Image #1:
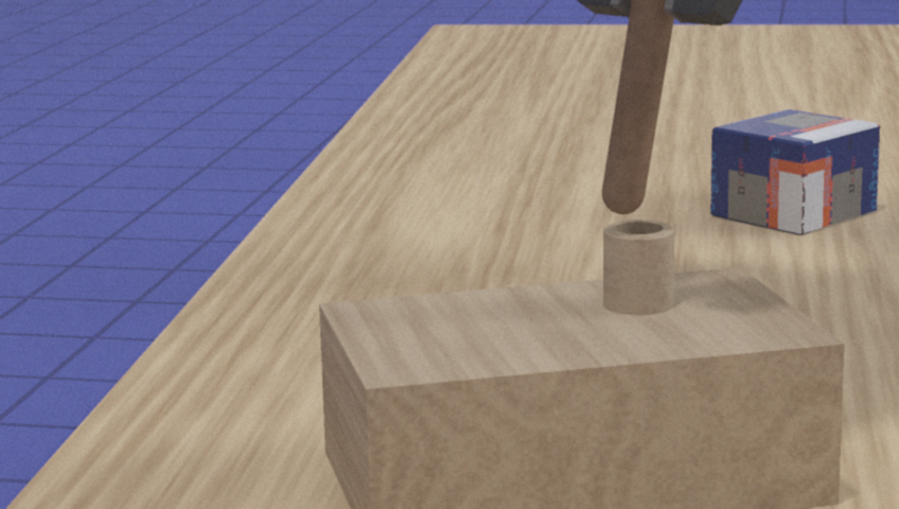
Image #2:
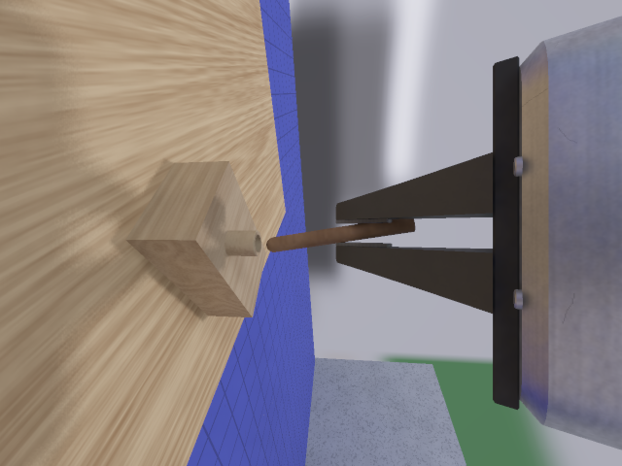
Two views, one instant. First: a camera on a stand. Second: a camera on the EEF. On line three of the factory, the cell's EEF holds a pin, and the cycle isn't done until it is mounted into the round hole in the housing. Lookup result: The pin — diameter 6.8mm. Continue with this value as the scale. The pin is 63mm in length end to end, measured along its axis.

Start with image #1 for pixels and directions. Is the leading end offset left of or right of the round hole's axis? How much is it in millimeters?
Left, 3.0 mm

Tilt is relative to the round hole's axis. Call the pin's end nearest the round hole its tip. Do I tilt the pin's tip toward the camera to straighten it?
Yes.

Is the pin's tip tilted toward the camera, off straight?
No.

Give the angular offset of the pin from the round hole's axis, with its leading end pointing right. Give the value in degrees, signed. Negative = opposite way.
-9

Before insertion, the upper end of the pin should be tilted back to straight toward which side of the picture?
Left

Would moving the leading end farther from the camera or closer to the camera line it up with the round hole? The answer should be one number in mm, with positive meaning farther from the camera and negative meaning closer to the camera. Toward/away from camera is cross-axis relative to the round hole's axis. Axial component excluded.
2.1
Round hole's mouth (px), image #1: [638, 228]
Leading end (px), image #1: [619, 213]
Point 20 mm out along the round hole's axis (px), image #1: [639, 103]
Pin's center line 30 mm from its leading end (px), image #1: [650, 26]
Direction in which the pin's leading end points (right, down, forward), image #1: [-0.12, 0.94, 0.33]
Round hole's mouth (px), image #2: [258, 243]
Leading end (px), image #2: [266, 245]
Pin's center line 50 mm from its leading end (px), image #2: [380, 228]
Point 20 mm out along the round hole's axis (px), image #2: [303, 243]
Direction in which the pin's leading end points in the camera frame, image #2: [-0.98, 0.15, 0.16]
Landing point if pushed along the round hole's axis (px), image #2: [260, 245]
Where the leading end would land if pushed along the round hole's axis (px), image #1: [619, 231]

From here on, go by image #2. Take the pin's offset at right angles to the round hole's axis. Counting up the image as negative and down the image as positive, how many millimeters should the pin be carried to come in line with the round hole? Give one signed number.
-1.1 mm

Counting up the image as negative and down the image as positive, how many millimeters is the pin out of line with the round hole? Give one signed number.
+1.1 mm
